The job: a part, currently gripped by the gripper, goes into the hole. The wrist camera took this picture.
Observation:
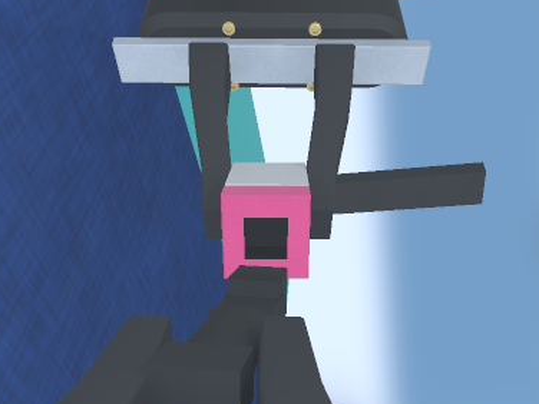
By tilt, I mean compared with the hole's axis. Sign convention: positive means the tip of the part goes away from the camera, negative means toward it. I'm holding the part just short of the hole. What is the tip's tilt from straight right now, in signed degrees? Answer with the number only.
7.0

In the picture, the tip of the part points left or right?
right

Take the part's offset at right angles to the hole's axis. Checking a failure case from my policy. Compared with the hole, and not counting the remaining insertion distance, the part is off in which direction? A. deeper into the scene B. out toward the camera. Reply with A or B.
A
